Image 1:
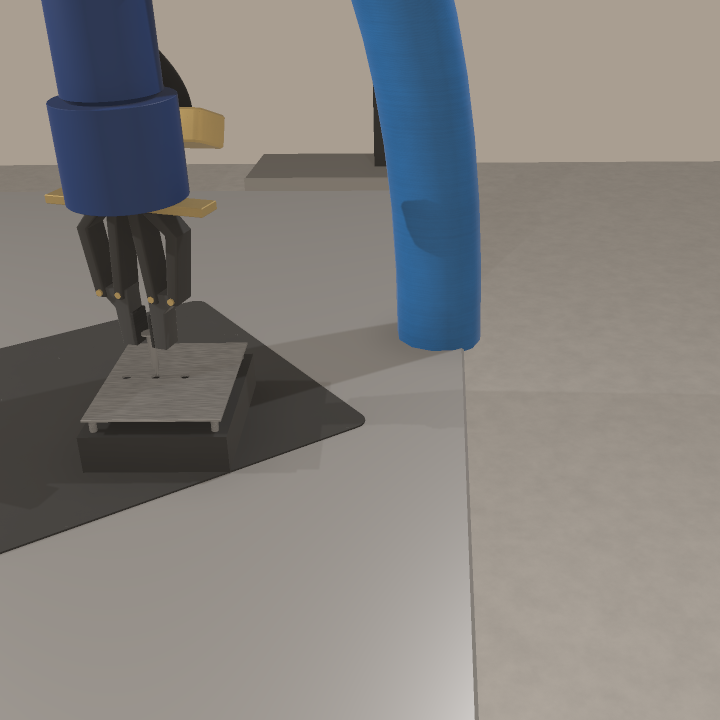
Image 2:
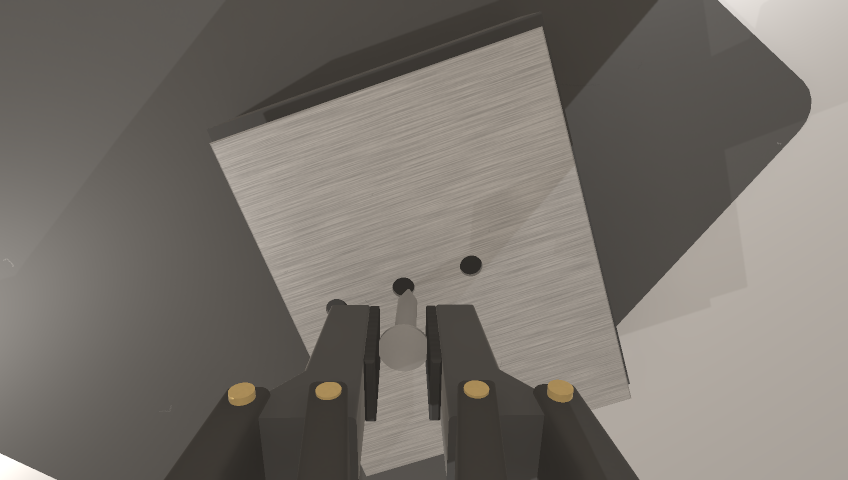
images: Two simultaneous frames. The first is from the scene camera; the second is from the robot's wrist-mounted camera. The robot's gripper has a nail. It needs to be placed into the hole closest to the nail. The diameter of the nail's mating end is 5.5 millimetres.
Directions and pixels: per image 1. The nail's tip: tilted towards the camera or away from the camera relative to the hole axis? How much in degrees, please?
Towards, 2°
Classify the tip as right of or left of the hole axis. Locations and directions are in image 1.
Right
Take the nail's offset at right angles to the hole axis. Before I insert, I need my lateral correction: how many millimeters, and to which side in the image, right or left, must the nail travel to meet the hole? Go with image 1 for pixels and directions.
1 mm, left
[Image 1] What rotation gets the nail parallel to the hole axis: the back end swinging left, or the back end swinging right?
Right
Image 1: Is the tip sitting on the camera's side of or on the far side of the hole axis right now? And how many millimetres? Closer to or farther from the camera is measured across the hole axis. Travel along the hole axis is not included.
Camera's side, 1 mm
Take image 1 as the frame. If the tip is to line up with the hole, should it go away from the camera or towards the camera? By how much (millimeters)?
Away, 1 mm
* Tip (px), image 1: [157, 375]
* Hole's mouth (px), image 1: [155, 376]
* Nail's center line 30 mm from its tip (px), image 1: [150, 336]
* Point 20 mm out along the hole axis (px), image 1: [152, 351]
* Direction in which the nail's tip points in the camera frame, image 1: [0.06, 0.91, 0.42]
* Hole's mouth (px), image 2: [403, 287]
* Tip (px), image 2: [408, 290]
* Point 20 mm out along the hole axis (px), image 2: [403, 320]
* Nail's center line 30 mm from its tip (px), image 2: [404, 342]
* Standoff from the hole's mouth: 1 mm
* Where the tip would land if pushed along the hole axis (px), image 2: [408, 288]
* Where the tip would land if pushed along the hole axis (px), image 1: [157, 376]
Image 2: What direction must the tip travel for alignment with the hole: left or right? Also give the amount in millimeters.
Left, 1 mm
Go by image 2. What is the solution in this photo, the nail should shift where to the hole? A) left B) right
A
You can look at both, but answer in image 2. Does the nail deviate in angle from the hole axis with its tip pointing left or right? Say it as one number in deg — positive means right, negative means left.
+2
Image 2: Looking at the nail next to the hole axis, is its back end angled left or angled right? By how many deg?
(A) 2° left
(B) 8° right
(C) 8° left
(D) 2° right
A
